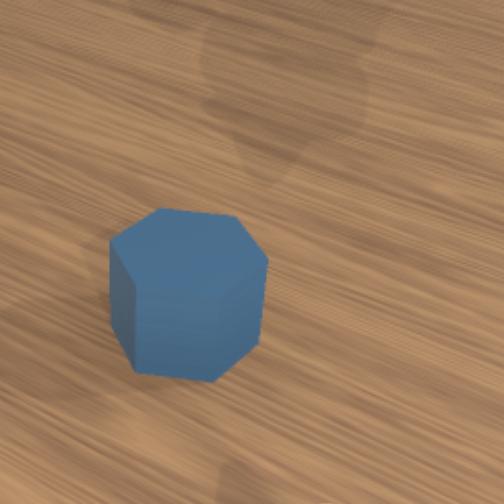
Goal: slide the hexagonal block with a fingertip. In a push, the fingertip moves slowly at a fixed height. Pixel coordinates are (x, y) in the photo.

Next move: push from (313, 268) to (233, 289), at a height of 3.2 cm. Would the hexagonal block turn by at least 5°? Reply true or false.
true
